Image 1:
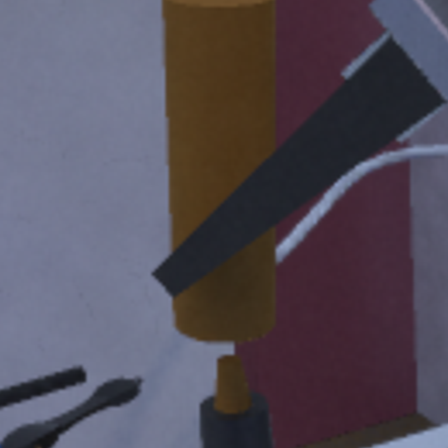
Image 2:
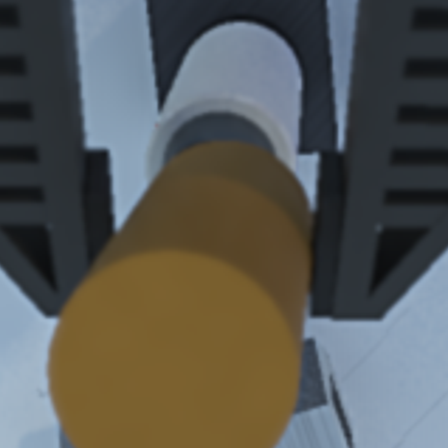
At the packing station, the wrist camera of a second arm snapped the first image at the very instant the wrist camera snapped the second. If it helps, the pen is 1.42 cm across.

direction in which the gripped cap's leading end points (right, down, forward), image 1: [-0.02, 0.86, 0.51]
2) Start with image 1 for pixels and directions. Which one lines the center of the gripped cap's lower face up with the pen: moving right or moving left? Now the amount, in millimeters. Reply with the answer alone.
0 mm
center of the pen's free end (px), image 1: (229, 359)
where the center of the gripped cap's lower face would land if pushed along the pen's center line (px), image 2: (230, 207)
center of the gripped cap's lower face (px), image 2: (226, 226)
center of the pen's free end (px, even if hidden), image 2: (208, 215)
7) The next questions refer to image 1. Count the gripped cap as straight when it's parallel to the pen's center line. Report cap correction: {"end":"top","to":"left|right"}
{"end":"top","to":"left"}
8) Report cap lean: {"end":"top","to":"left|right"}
{"end":"top","to":"right"}
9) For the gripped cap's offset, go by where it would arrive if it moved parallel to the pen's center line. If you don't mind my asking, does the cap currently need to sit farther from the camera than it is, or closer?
farther
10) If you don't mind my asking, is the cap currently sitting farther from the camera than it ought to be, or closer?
closer
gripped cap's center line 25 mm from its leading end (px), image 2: (207, 278)
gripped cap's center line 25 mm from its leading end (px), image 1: (222, 188)
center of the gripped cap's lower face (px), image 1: (224, 323)
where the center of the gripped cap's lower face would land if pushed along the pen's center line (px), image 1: (228, 365)
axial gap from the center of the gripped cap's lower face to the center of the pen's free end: 8 mm
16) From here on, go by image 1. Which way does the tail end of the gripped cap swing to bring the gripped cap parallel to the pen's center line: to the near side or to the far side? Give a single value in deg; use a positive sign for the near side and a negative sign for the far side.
-0.9
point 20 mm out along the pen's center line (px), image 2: (196, 266)
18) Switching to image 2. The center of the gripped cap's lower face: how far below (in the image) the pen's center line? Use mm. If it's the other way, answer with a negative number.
-1
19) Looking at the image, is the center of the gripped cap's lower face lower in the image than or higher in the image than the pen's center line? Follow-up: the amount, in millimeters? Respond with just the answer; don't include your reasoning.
1 mm higher
